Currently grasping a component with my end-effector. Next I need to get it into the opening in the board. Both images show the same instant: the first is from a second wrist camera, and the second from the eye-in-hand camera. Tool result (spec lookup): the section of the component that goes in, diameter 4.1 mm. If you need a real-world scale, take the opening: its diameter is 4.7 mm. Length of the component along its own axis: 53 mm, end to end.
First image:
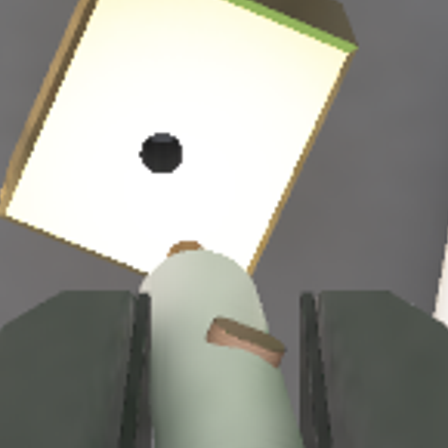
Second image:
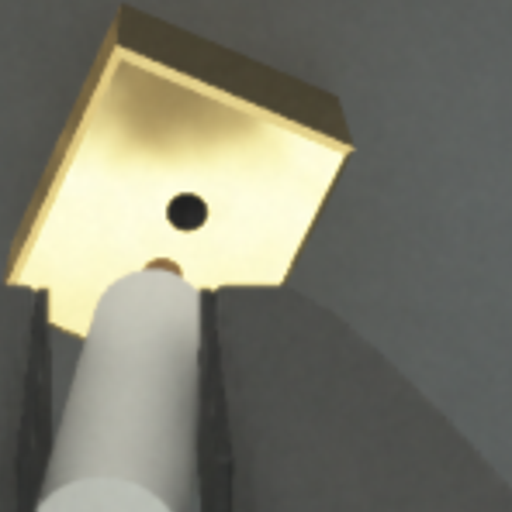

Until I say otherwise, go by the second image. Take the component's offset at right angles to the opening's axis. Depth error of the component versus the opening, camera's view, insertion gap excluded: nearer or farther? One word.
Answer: nearer
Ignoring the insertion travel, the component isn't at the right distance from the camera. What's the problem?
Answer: It's too close to the camera.
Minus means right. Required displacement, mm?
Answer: -2 mm
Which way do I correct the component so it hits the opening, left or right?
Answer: right
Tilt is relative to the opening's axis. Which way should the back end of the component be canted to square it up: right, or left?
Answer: It should be canted right.
